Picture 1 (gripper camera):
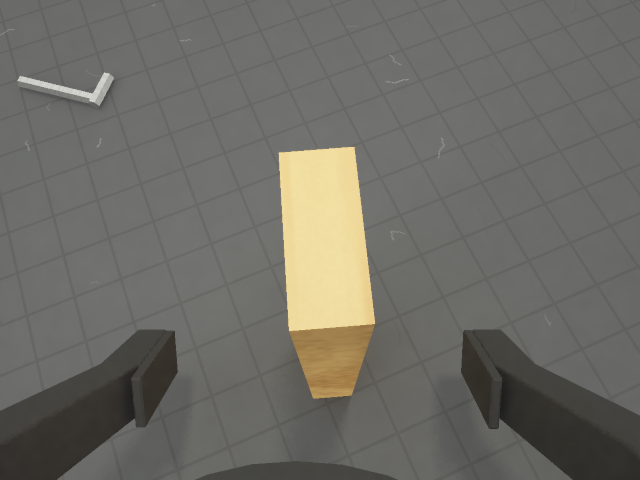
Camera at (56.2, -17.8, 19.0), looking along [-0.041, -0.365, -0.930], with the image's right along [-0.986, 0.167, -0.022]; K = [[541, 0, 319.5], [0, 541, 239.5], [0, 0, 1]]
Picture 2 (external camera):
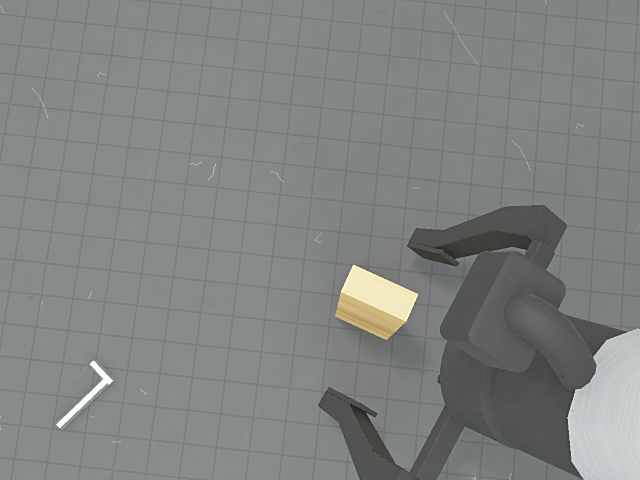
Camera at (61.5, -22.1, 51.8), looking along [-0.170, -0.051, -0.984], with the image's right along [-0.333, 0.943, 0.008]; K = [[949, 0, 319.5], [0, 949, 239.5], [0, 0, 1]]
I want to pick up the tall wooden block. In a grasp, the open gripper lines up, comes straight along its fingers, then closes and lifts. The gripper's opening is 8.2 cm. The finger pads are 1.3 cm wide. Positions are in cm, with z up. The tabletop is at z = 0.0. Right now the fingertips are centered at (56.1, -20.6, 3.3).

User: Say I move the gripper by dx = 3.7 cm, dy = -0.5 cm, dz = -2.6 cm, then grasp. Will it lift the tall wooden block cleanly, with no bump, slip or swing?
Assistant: No

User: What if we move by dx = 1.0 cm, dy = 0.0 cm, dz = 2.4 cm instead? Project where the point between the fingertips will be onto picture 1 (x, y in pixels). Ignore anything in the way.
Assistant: (275, 340)

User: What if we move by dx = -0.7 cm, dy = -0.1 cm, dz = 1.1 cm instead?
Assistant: (343, 335)

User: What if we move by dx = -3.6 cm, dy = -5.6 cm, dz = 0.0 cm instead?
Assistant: (398, 164)
